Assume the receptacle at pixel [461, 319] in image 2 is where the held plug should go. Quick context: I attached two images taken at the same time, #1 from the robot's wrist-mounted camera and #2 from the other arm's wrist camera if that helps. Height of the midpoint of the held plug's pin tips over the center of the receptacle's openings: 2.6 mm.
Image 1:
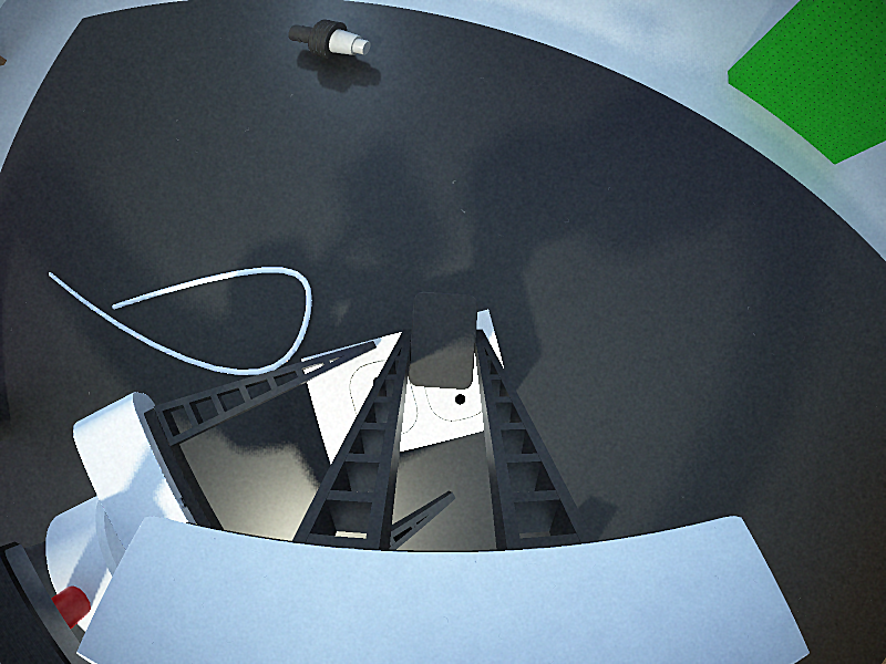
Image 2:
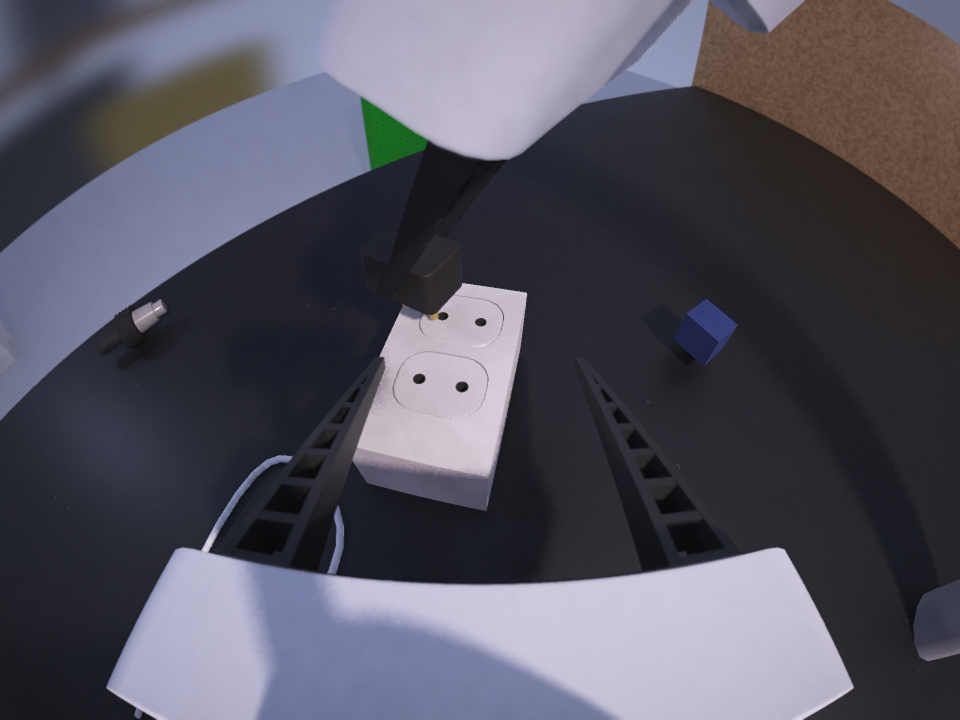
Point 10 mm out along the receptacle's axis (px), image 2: (461, 304)
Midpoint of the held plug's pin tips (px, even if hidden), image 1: (443, 341)
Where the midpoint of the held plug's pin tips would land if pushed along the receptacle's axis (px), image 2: (418, 313)
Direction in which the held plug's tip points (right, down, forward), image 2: [-0.01, 0.61, 0.79]
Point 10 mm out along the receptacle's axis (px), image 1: (456, 383)
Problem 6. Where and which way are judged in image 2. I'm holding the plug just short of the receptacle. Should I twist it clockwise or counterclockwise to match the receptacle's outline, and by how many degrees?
Counterclockwise, 19 degrees.
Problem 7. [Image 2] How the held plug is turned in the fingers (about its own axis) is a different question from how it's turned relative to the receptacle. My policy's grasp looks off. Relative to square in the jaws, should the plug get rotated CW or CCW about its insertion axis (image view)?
CCW
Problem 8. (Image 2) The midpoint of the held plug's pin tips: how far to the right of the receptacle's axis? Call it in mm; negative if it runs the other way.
-20.5
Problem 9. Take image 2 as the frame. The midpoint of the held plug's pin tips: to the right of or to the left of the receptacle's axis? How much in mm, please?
Left, 20.5 mm
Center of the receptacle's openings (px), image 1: (455, 381)
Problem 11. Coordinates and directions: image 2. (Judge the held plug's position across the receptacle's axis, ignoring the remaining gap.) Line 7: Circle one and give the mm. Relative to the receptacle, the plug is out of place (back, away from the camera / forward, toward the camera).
Back, away from the camera, 6.4 mm
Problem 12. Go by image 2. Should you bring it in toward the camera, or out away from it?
In toward the camera
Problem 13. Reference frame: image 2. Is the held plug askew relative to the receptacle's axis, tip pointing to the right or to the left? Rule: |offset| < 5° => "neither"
neither
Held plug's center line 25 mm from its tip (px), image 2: (412, 270)
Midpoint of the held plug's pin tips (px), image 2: (418, 310)
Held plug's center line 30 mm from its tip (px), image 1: (443, 340)
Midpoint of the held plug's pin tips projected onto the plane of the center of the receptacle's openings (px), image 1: (443, 341)
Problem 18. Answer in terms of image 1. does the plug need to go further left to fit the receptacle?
no
